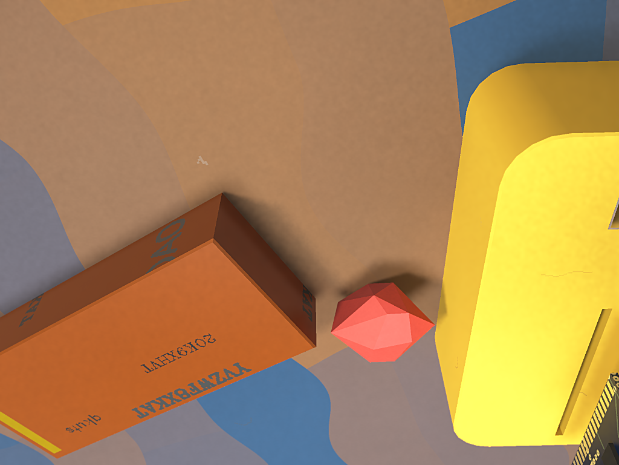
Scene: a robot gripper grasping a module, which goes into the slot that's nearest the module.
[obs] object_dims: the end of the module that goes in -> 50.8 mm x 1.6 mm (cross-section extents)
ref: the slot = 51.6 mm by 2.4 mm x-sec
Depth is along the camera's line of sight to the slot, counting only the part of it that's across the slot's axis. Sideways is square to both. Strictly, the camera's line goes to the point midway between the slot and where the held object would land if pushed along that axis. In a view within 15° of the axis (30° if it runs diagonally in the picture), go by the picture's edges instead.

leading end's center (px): (585, 438)
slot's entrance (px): (580, 378)
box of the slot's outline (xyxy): [554, 308, 612, 435]
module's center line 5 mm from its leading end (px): (592, 456)
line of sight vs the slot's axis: 55°
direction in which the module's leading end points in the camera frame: [-0.01, -0.62, 0.78]
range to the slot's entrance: 17.9 cm
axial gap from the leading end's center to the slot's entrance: 14.9 mm
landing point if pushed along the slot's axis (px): (565, 388)
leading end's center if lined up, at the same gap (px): (602, 427)
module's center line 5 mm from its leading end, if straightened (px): (592, 456)
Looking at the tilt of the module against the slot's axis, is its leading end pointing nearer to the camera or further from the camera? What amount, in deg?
0°
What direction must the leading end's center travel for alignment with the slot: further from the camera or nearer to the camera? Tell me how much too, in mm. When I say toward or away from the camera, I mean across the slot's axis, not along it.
nearer, 2.5 mm
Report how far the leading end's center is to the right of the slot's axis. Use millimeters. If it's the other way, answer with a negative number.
-4.6
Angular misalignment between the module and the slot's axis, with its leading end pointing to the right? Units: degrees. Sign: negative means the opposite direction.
0
